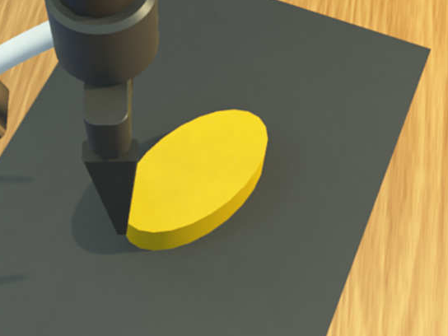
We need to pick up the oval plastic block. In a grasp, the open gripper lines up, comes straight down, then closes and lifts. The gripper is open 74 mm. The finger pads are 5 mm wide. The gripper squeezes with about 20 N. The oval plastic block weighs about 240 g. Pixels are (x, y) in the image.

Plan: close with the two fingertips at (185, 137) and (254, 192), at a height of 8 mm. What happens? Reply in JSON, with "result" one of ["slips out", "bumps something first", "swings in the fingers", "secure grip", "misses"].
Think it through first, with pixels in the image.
Way in: clear.
The fingers overlap it by 25 mm from their tips.
Width at the pads: 69 mm
Once gripped, the pads press on it about 15° from head-on.
Weight: about 240 g
Center of mass: (195, 179), 27 mm horizontally from the middle of where it's gripped
The pads can hold that.
Answer: {"result": "secure grip"}
